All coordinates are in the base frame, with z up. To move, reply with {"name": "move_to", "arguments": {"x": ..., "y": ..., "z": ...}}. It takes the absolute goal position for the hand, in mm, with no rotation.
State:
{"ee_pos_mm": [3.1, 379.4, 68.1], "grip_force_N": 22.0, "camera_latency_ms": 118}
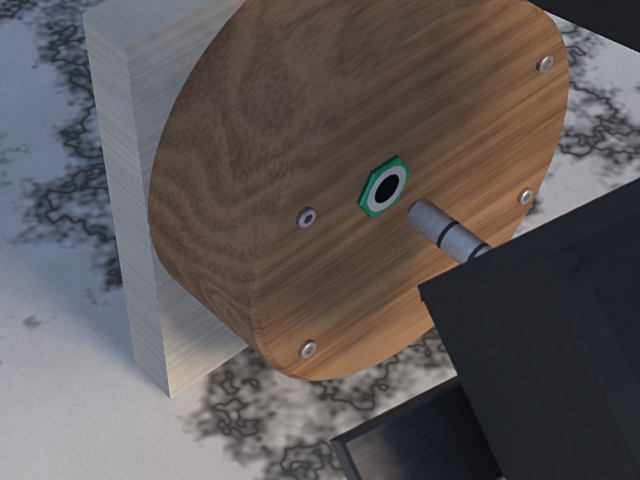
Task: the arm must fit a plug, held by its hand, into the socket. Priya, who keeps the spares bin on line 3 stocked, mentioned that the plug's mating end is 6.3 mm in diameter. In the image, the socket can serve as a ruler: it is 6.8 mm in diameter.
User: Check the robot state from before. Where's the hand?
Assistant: [3.1, 379.4, 68.1]
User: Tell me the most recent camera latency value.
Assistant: 118 ms
